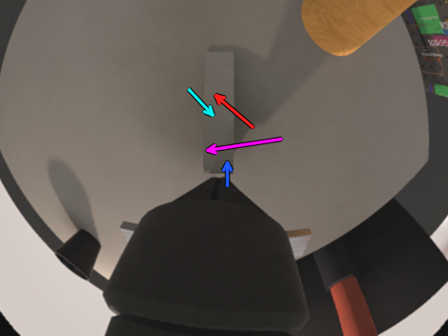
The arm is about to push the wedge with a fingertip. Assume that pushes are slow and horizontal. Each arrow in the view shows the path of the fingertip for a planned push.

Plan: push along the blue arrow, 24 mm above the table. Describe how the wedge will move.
It slides along with almost no turn.
